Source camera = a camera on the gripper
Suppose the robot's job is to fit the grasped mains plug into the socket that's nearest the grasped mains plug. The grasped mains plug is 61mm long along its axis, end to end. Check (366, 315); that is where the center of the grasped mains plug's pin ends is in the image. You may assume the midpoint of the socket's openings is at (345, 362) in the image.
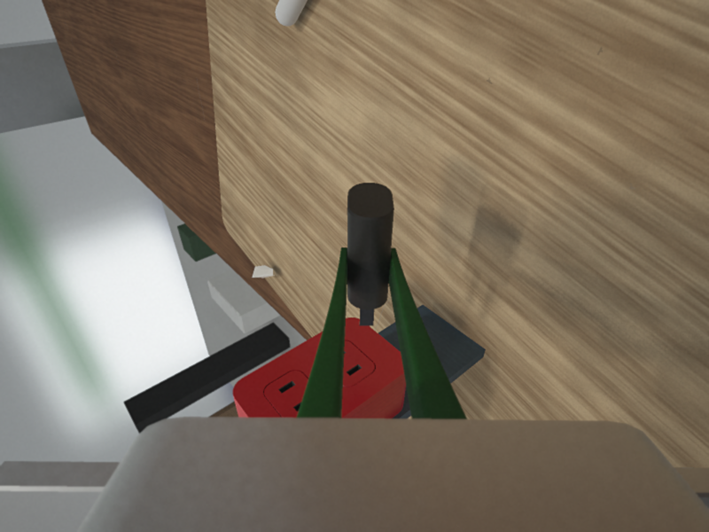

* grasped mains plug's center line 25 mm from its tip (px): (367, 273)
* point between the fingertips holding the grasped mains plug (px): (367, 262)
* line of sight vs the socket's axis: 40°
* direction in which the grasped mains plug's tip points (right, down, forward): [-0.01, 0.79, 0.61]
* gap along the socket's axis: 31.8 mm
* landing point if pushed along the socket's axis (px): (364, 360)
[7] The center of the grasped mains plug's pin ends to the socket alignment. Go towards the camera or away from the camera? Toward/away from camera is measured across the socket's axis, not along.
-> towards
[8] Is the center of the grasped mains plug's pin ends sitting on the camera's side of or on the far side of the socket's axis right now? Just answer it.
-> far side
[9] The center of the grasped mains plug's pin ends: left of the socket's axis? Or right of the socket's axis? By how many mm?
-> 9.5 mm right
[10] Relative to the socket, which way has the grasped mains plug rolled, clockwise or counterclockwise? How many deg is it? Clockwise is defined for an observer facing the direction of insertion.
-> 40° clockwise
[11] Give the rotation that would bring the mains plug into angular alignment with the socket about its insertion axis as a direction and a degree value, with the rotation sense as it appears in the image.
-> anticlockwise 40 deg
